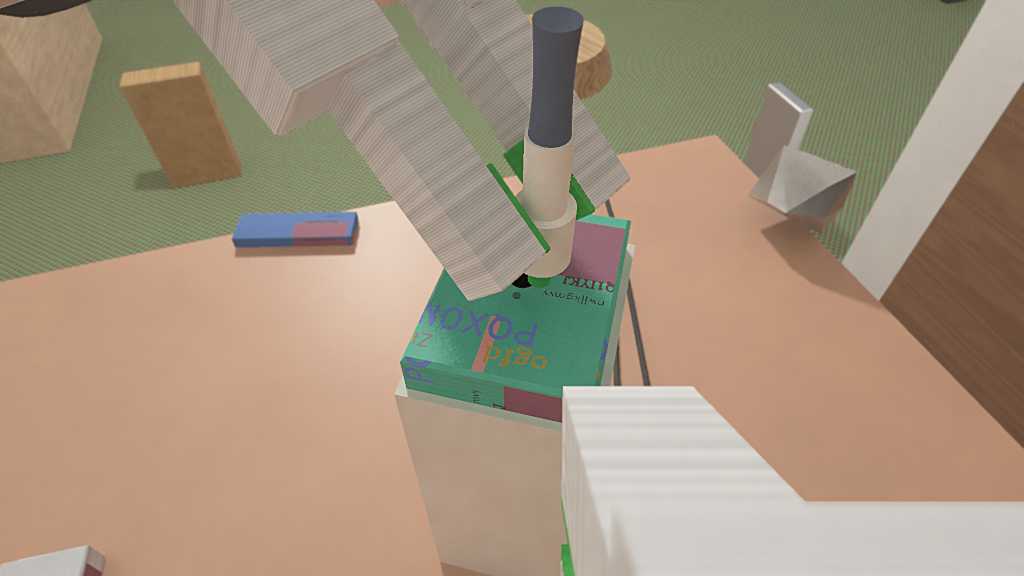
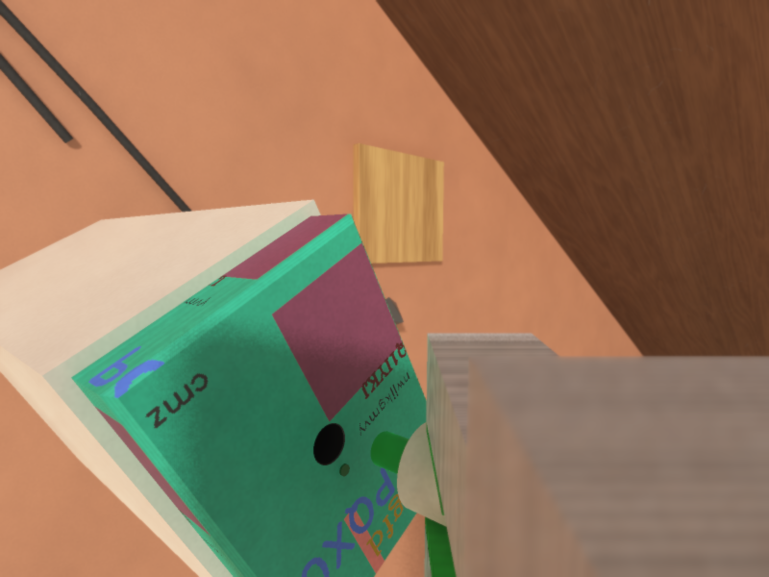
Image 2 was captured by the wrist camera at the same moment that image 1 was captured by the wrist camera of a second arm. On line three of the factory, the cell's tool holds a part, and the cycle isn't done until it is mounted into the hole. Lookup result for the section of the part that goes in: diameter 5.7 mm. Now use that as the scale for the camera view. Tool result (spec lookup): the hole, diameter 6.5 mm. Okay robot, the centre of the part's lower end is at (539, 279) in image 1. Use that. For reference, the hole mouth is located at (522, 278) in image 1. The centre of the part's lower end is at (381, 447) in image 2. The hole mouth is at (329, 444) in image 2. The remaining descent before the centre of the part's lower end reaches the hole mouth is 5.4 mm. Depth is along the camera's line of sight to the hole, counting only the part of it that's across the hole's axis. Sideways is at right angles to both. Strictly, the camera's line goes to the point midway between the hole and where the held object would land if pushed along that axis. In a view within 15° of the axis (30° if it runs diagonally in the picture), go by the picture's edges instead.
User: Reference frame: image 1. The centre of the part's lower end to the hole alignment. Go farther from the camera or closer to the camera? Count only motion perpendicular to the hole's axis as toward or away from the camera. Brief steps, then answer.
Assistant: Image 1: leading end at (539, 279), hole at (522, 278)
Image 2: leading end at (381, 447), hole at (329, 444)
Let g be the gap along the axis, d the offset away from image 1's camera, and s the offset to the right in image 1
s ≈ 4.2 mm
In image 1 it looks -0.2 mm out along the axis: 0.69 g + 0.73 d - 0.01 s = -0.2
In image 2 it looks 8.2 mm out along the axis: 0.71 g - 0.68 d + 0.18 s = 8.2
Solving: g = 5.4 mm, d = -5.3 mm
So: farther

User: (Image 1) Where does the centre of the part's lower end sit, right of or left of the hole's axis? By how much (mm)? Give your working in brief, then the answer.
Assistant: Leading end at (539, 279), hole at (522, 278)
Gap along the axis ≈ 5.4 mm
Pushed straight in, it lands at (539, 294)
Its miss has a component of 16.6 px right
Scale that way ≈ 4.0 px/mm
Offset = 16.6 / 4.0 = 4.2 mm
So: 4.2 mm right

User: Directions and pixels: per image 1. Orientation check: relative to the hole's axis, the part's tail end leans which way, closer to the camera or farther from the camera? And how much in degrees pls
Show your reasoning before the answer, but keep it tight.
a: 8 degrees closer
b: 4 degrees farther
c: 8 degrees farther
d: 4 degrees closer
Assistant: Leading end at (539, 279)
50 mm back along its center line: (552, 98)
If it were straight, that would be at (546, 87)
The difference has a component of 9.7 px closer to the camera
At about 2.92 px/mm, that's 9.7 / 2.92 = 3.3 mm
Its tail end leans asin(3.3 / 50) = 4° that way, so its leading end points farther from the camera
So: d

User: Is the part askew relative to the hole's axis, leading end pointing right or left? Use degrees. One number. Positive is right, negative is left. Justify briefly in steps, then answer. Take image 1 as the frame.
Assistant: Leading end at (539, 279)
50 mm back along its center line: (552, 98)
If it were straight, that would be at (546, 87)
The difference has a component of 5.7 px right
At about 5.62 px/mm, that's 5.7 / 5.62 = 1.0 mm
Its tail end leans asin(1.0 / 50) = 1° that way, so its leading end points left
So: -1
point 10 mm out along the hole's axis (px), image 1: (522, 249)
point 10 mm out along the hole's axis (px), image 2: (373, 462)
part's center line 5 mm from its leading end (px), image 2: (405, 457)
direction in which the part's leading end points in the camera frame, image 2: [-0.77, -0.09, 0.63]
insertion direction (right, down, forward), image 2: [-0.74, -0.06, 0.67]
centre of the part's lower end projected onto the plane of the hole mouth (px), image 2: (358, 438)

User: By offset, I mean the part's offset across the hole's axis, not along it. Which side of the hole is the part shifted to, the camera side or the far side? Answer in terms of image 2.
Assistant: The far side, 6.2 mm.

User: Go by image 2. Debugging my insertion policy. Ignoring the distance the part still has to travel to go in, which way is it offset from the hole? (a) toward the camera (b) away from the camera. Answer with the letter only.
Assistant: b

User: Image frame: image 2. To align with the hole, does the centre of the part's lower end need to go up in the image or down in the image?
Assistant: down
